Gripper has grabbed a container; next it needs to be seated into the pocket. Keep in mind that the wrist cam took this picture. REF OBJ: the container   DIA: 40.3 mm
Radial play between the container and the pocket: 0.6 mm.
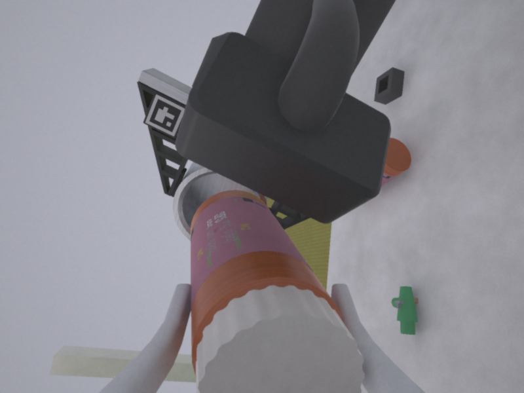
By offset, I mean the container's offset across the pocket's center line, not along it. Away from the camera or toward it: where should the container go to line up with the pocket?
Away from it

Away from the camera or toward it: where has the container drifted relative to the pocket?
Toward it

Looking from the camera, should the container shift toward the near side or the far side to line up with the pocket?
Far side

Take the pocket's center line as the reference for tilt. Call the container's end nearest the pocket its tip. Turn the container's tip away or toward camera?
toward

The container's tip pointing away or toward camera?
away

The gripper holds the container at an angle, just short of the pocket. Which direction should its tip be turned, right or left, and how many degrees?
Right, 9 degrees

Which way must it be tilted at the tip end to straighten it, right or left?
right

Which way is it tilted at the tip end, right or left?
left

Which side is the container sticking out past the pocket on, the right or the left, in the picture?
right

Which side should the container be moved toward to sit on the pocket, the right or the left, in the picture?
left

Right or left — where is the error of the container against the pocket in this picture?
Right
